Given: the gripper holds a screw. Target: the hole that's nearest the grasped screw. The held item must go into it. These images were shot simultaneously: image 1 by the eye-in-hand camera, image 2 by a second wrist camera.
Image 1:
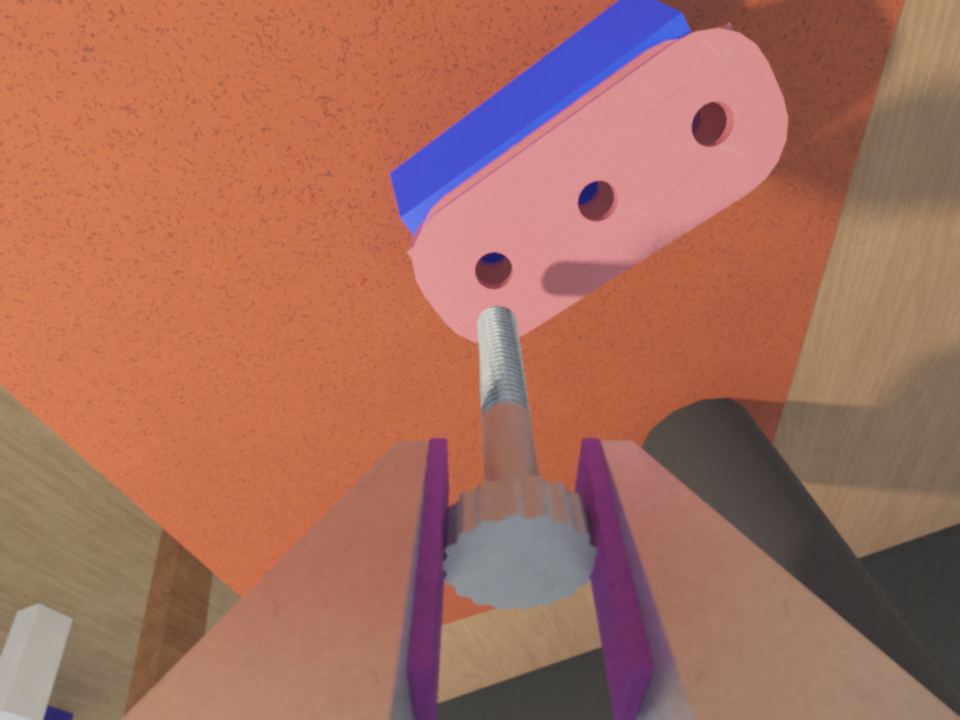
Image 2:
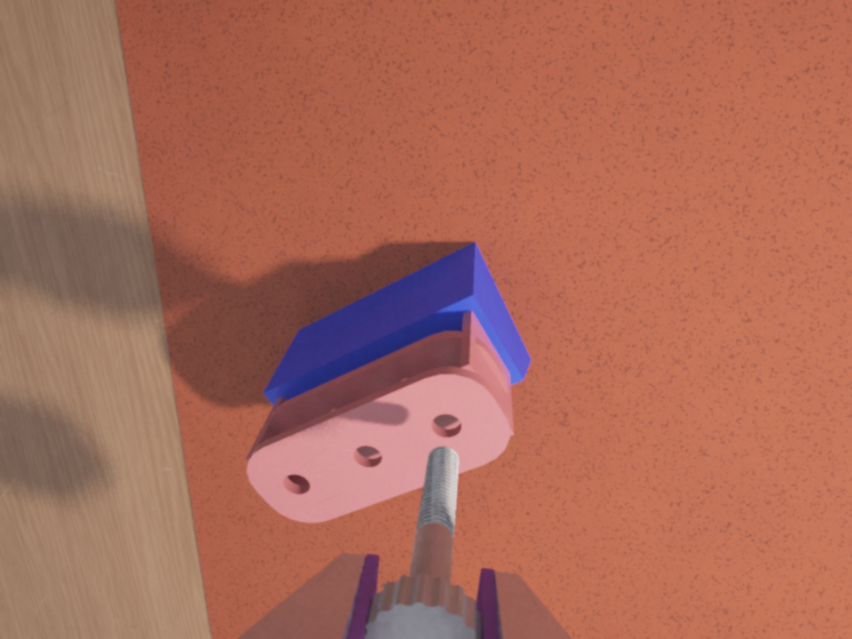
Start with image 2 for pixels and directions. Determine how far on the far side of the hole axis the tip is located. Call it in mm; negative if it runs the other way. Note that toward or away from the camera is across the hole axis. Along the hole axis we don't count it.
-5.1
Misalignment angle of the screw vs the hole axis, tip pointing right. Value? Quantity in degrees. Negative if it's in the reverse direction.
1
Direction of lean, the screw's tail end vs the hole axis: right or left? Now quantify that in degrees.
1° left
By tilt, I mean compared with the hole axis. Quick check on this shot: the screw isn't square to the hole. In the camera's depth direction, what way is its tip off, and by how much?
Away from the camera, 12°
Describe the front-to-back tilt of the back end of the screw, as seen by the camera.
Leaning toward the camera
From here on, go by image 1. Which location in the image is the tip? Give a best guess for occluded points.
[497, 321]
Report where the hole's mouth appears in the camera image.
[493, 271]
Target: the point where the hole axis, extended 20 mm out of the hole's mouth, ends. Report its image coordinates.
[496, 298]
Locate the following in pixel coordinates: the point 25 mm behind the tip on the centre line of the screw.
[504, 402]
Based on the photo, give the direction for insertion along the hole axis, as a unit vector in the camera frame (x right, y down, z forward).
[-0.01, -0.41, 0.91]
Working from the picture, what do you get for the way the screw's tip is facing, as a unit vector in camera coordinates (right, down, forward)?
[-0.03, -0.59, 0.81]
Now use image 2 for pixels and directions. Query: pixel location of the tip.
[443, 459]
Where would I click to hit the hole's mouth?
[446, 425]
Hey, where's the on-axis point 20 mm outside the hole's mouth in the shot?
[441, 477]
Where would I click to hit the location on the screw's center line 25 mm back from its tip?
[435, 523]
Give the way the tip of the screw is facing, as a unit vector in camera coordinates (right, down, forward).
[0.09, -0.30, 0.95]
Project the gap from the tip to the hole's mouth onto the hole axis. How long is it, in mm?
18.7 mm
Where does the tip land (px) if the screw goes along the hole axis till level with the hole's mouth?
[447, 411]
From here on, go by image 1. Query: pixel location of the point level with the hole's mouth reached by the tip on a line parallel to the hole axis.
[494, 292]
